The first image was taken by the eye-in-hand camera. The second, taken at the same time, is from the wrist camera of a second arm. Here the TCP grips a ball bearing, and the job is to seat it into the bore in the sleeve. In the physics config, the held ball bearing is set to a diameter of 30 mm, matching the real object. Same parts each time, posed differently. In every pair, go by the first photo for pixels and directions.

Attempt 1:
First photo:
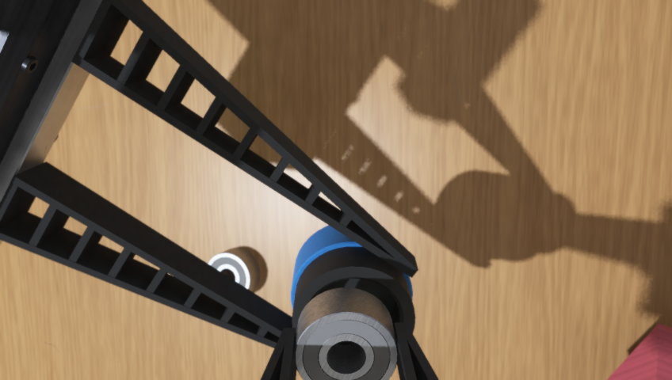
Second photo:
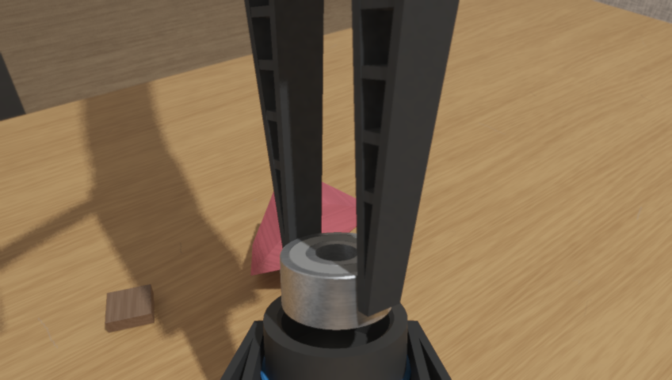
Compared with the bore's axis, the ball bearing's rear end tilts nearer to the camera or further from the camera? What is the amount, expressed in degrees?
0°

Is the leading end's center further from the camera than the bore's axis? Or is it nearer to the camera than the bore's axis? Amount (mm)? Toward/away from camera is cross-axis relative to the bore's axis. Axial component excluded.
Nearer, 1.7 mm

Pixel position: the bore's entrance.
(353, 321)

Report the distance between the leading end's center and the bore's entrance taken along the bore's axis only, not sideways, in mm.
6.6 mm

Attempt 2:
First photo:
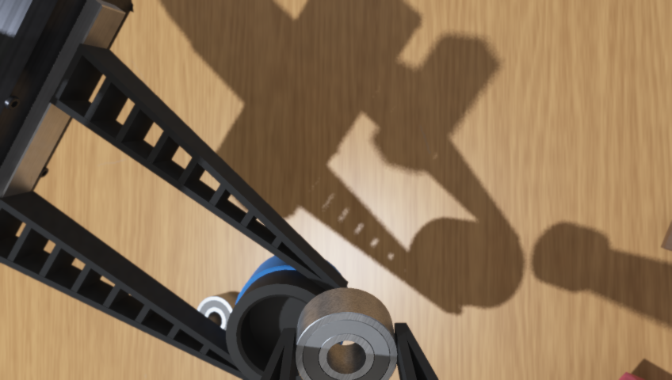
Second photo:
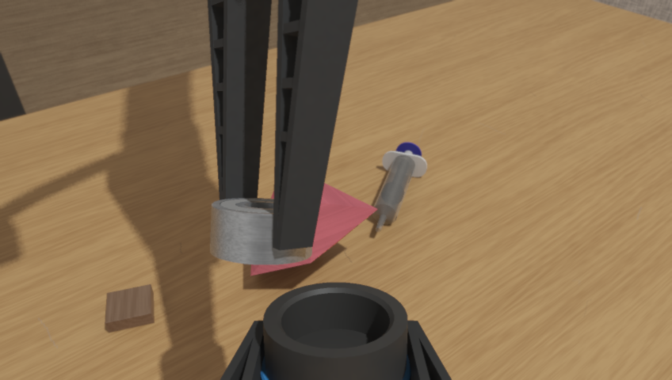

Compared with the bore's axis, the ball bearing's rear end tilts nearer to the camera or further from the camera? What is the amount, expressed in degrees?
Further, 7°

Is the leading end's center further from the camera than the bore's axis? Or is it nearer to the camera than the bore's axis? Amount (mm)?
Nearer, 16.8 mm

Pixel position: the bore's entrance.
(282, 339)

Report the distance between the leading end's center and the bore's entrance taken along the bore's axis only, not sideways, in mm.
13.9 mm

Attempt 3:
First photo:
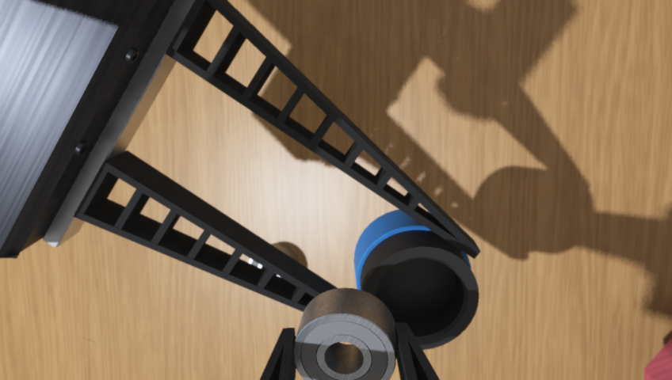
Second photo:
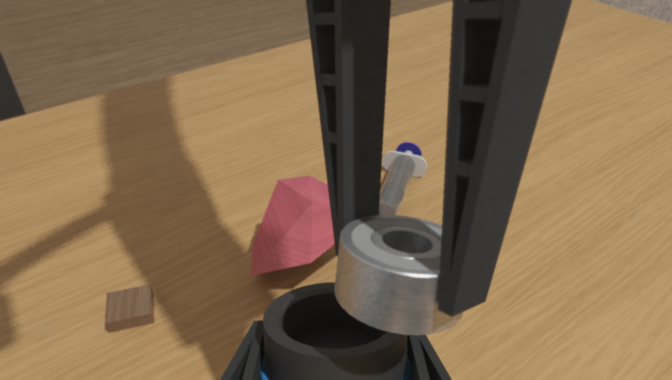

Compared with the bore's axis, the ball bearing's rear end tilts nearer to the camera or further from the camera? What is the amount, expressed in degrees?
Further, 1°

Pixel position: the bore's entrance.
(420, 300)

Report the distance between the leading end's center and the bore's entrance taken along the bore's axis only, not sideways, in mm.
17.3 mm

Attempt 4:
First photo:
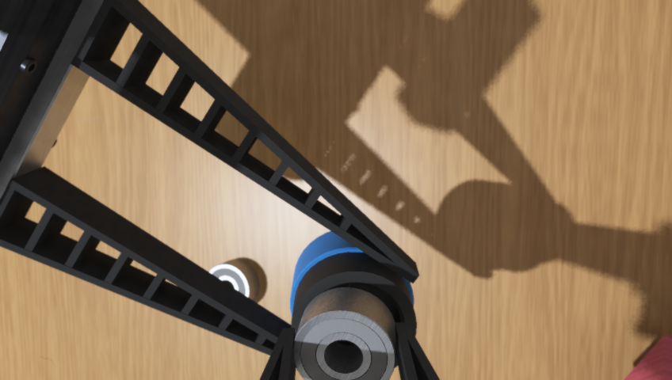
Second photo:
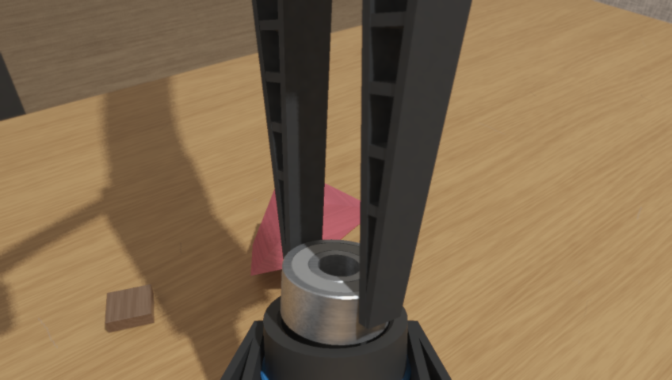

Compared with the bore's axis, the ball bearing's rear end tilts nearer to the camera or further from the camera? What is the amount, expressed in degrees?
0°

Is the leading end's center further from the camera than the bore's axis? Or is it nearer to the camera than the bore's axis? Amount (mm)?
Nearer, 1.6 mm

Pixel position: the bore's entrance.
(353, 328)

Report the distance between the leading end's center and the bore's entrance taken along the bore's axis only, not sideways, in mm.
3.2 mm

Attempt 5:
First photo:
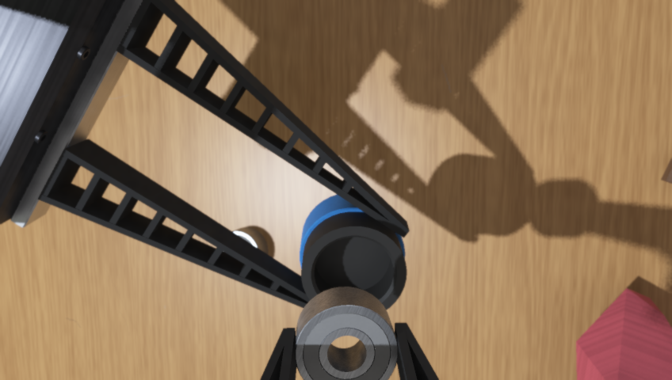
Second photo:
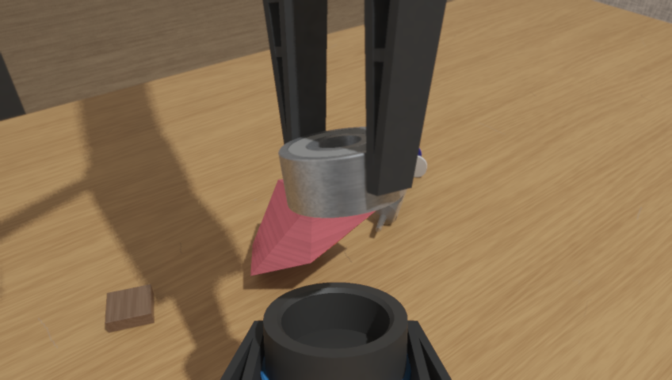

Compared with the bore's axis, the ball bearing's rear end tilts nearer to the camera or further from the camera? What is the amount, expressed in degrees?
Nearer, 7°

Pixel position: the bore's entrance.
(354, 275)

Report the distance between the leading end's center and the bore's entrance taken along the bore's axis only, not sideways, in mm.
36.5 mm

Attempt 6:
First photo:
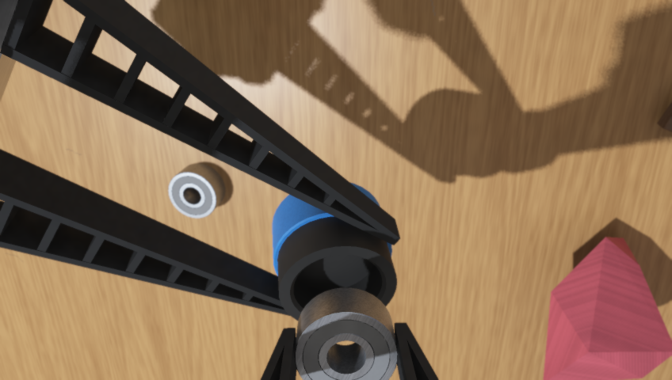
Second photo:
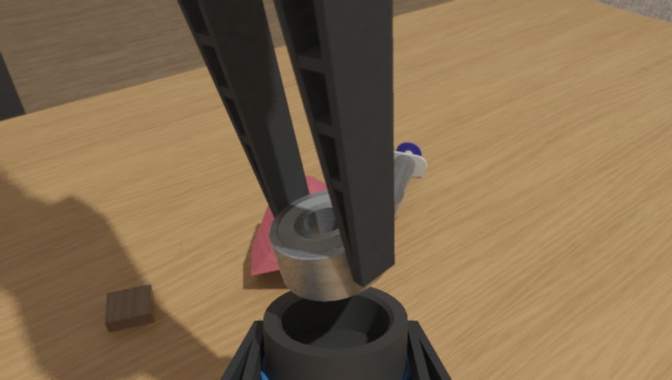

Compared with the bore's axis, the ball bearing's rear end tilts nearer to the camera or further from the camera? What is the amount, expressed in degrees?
Nearer, 19°

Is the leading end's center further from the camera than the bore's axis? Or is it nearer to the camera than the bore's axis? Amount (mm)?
Further, 0.2 mm

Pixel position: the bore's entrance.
(338, 289)

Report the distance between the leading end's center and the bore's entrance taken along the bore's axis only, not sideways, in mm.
16.4 mm
